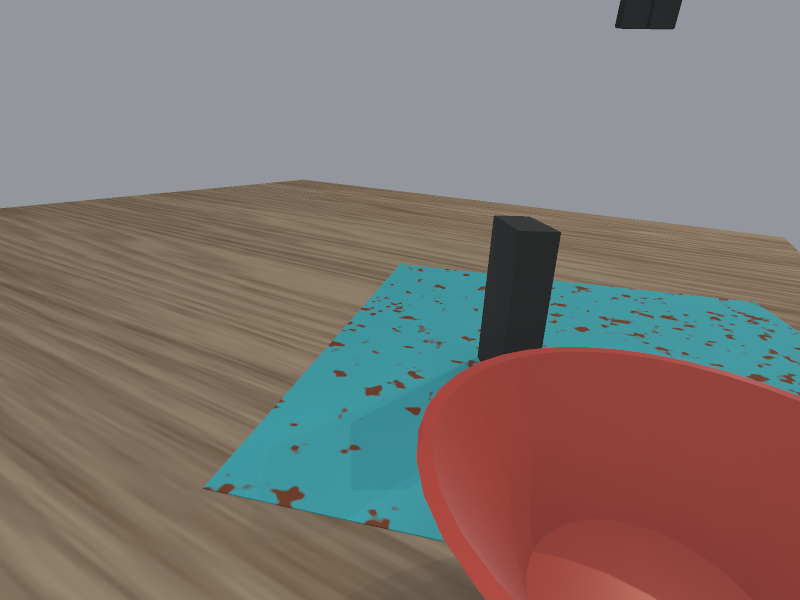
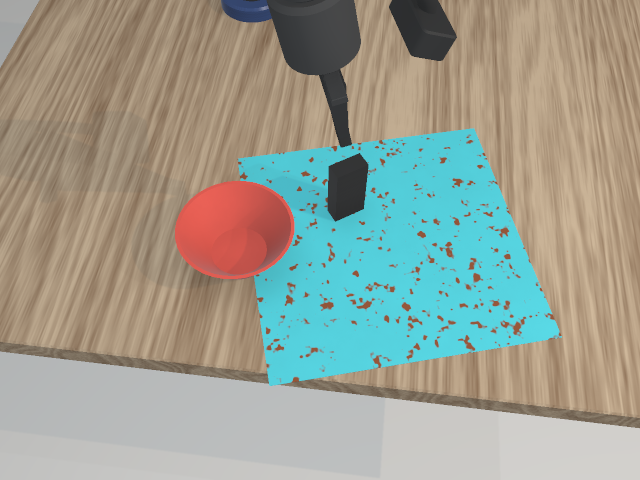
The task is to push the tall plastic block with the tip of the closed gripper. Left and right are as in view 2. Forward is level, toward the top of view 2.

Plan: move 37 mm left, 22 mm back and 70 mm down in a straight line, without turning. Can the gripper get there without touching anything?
Yes
